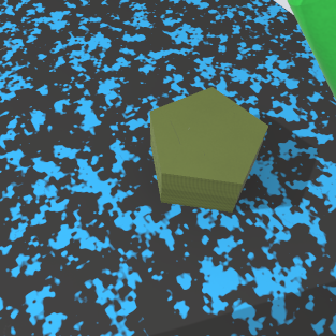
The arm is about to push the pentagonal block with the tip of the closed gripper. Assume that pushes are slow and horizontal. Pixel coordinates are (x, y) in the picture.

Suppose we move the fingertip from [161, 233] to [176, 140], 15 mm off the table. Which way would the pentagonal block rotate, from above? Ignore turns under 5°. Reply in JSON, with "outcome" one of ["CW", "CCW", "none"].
{"outcome": "CW"}
